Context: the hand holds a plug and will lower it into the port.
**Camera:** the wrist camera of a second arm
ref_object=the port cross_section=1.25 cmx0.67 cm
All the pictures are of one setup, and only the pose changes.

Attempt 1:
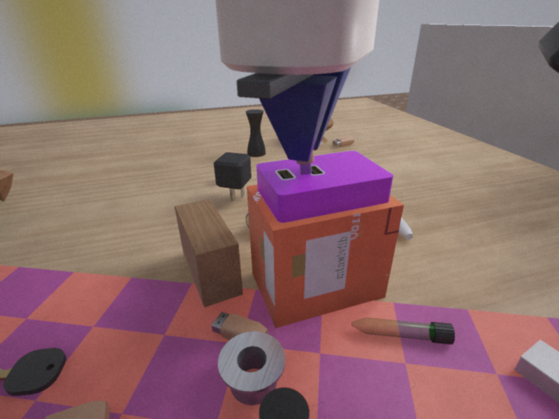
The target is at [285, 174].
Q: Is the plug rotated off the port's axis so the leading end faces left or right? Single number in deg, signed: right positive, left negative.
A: 6.3
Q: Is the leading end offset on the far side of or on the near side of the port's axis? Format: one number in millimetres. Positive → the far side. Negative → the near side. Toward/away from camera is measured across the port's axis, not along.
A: 5
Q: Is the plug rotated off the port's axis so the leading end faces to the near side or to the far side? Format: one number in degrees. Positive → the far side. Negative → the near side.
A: 2.9
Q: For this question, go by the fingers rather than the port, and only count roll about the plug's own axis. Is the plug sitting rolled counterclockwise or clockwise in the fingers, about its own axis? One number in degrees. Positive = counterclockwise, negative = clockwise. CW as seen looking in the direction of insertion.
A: 17.9
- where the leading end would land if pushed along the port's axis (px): [305, 171]
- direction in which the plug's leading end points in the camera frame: [0.12, 0.84, 0.53]

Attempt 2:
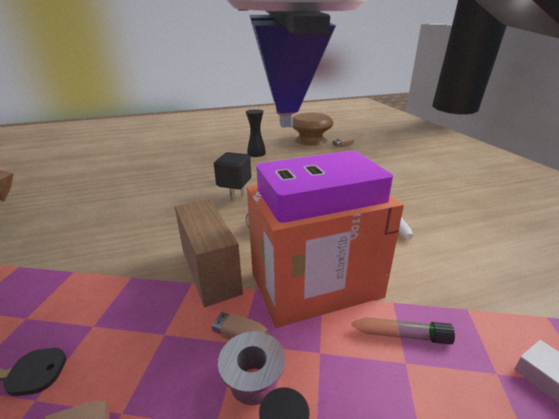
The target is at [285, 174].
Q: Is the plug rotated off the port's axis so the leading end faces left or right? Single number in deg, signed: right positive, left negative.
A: 2.4
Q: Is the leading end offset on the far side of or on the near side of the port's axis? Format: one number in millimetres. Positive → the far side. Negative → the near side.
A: 14
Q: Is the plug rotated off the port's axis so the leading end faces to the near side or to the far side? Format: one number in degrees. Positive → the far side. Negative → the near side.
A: -8.3
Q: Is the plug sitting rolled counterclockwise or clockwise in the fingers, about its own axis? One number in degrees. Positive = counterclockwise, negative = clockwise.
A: 0.2
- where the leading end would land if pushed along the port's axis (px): [286, 165]
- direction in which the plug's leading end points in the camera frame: [0.05, 0.93, 0.37]

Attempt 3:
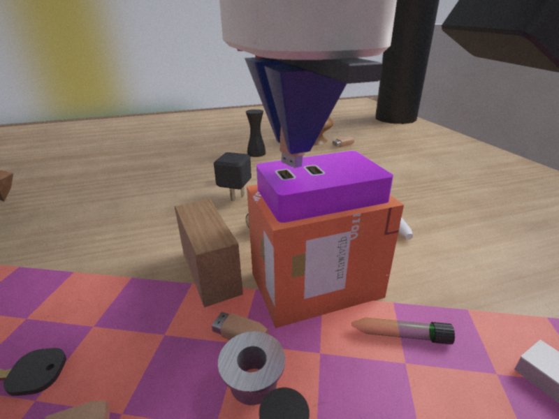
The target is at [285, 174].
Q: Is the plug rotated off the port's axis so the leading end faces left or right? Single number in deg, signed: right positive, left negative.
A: -3.7
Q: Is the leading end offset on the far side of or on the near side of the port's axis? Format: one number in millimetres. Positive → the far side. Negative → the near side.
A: 1
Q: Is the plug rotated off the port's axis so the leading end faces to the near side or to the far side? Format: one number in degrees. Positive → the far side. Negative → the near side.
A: -1.6
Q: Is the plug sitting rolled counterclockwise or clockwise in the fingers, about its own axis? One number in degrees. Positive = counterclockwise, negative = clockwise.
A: 22.9
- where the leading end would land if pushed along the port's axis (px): [291, 173]
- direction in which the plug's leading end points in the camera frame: [-0.06, 0.88, 0.48]

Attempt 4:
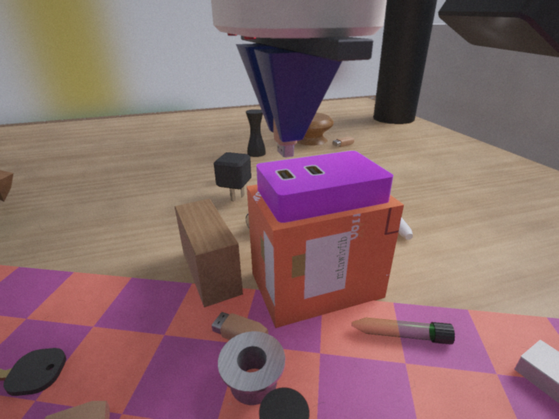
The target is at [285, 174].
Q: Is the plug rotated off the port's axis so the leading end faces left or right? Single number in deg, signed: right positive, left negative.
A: 0.0
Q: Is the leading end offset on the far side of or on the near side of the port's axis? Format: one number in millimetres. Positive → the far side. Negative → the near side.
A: 0
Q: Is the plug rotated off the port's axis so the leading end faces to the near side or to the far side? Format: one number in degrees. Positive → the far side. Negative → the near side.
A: 0.0
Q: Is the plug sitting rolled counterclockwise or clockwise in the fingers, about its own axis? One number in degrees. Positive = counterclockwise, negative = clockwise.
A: 0.0
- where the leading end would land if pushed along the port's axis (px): [285, 174]
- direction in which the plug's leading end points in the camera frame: [0.01, 0.87, 0.50]

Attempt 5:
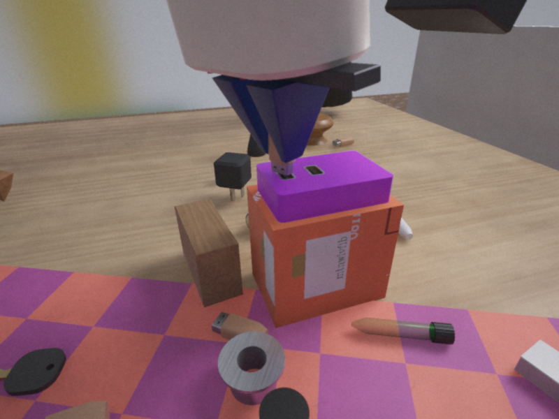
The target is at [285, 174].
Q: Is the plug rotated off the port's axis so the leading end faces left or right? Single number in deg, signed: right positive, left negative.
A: 0.0
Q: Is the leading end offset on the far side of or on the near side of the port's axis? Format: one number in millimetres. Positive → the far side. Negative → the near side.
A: 0
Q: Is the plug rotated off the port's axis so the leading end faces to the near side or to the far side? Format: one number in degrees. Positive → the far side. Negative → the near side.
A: 0.0
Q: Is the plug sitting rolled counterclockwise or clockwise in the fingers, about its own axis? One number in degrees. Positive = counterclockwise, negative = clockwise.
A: 18.1
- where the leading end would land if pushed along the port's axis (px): [282, 174]
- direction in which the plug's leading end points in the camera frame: [0.01, 0.87, 0.50]

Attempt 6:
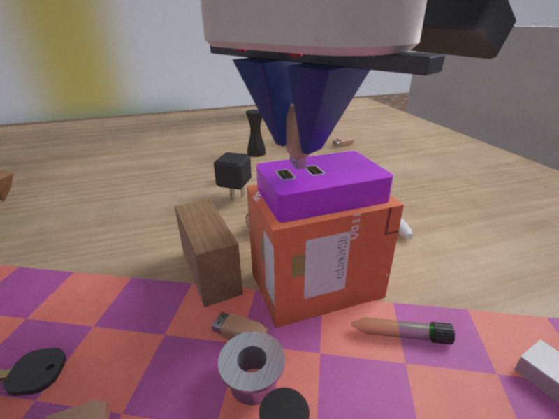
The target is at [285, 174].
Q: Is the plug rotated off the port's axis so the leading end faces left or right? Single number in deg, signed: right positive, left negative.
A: -0.1
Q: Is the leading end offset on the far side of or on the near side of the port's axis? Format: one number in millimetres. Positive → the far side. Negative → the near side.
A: -3
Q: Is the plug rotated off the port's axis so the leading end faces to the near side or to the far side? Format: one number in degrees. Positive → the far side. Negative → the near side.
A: 0.3
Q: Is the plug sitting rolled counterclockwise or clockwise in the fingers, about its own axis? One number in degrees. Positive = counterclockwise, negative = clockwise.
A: -27.3
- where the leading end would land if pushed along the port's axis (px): [297, 176]
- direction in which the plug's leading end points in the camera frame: [0.01, 0.86, 0.50]

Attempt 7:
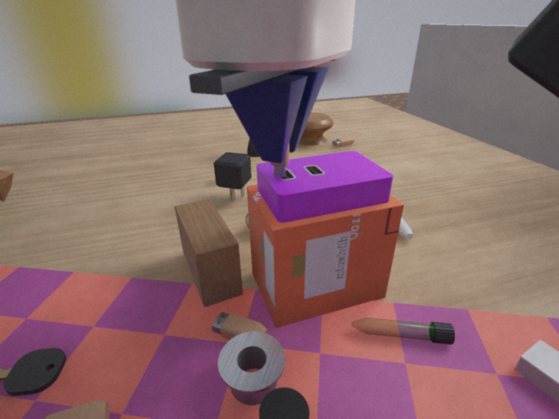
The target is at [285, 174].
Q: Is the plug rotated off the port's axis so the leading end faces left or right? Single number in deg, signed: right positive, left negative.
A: -0.2
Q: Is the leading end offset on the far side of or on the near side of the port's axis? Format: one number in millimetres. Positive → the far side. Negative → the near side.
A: -1
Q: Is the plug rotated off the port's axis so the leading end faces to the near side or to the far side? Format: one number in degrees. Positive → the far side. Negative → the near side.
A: -1.2
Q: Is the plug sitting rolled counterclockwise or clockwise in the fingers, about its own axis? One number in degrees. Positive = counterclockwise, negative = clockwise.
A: 19.6
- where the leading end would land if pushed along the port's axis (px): [279, 175]
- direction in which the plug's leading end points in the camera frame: [0.01, 0.88, 0.48]

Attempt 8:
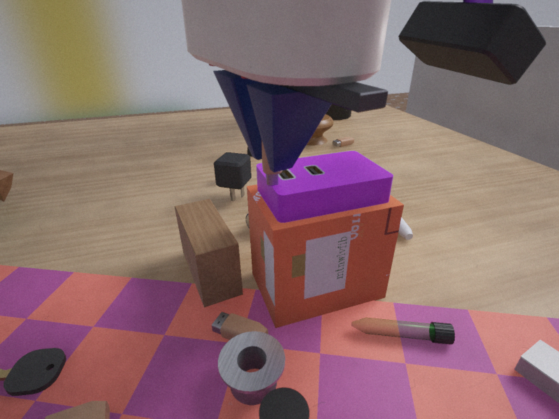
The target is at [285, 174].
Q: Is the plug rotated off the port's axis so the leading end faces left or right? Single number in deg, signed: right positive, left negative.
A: -1.3
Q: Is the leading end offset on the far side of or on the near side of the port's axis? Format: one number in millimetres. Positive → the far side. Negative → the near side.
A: -9
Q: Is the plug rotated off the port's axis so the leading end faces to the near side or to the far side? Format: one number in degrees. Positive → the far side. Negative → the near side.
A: 1.6
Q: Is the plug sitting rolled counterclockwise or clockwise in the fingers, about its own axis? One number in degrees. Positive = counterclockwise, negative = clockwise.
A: -25.9
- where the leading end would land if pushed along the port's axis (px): [271, 181]
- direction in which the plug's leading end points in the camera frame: [-0.01, 0.85, 0.52]
